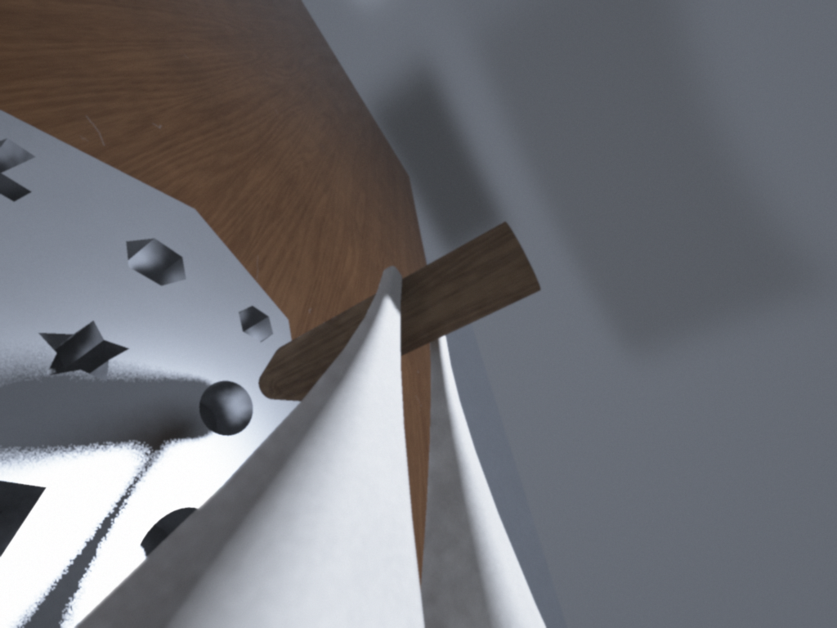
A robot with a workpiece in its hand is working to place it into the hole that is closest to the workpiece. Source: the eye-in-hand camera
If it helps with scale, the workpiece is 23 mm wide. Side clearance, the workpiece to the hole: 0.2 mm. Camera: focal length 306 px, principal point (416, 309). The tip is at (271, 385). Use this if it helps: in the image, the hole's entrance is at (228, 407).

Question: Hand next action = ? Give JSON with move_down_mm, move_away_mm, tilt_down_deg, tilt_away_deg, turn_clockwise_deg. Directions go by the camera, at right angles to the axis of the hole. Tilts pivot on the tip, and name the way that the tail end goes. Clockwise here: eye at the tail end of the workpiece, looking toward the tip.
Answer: {"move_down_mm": 0.0, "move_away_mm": -0.1, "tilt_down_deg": 0, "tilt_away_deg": 0, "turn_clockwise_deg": 0}
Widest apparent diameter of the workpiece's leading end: 29 px
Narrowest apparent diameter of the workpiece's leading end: 23 px
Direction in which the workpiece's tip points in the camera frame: [-0.85, 0.44, 0.29]
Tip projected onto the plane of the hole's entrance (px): (228, 407)
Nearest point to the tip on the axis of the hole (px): (271, 385)
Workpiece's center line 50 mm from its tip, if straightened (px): (373, 332)
